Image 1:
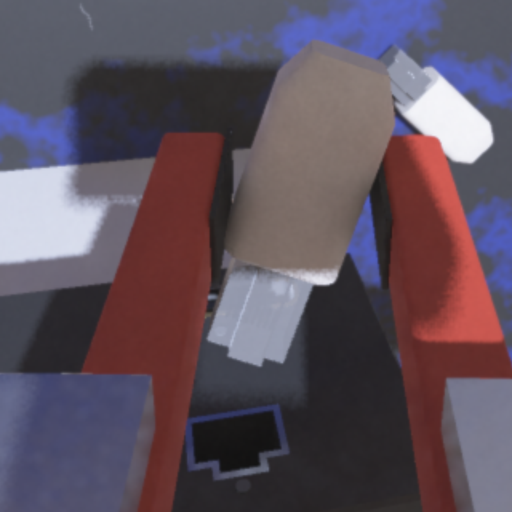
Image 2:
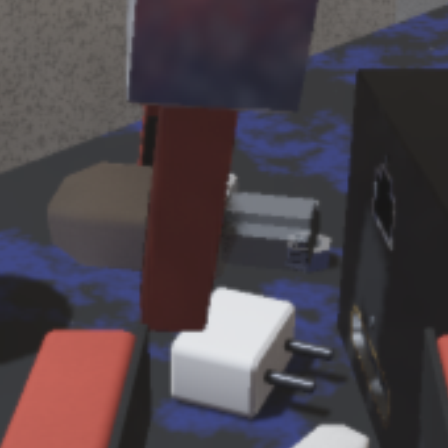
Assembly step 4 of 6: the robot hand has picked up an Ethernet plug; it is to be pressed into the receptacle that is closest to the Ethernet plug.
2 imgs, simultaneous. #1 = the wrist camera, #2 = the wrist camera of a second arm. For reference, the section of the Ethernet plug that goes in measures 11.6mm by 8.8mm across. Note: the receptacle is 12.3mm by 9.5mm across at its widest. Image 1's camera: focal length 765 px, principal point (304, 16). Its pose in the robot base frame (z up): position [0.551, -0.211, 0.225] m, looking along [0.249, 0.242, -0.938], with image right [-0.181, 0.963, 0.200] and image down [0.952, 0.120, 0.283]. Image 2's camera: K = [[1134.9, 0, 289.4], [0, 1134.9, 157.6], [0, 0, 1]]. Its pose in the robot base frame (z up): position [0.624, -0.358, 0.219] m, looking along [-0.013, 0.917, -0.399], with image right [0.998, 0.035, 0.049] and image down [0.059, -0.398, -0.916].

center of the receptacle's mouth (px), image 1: (235, 436)
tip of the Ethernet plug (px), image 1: (245, 339)
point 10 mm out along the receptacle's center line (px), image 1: (233, 379)
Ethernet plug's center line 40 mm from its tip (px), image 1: (335, 94)
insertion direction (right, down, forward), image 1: [0.00, 0.96, 0.29]
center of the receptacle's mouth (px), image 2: (383, 207)
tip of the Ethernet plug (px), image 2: (313, 235)
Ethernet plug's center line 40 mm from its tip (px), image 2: (91, 213)
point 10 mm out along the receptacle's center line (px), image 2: (325, 208)
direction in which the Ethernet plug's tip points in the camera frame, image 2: [0.98, 0.09, -0.18]
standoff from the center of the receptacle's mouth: 11.1 mm
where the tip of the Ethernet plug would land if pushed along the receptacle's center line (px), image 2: (377, 233)
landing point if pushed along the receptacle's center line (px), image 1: (247, 399)

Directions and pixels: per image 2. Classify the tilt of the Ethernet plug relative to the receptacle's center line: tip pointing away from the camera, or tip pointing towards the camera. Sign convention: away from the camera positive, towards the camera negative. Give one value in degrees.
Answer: -19

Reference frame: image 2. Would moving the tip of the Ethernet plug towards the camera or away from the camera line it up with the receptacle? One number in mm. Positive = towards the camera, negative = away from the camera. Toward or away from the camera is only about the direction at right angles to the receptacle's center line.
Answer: +5.3

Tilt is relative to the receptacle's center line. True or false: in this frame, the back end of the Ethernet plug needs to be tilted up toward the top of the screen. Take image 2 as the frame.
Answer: False

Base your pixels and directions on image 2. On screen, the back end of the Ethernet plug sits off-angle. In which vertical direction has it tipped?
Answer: Up

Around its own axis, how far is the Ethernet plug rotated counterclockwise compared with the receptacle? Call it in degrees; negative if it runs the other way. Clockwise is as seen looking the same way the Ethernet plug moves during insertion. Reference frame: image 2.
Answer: -12

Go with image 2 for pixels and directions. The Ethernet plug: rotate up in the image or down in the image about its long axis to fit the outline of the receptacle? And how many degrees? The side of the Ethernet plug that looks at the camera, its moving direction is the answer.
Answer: up, 12°
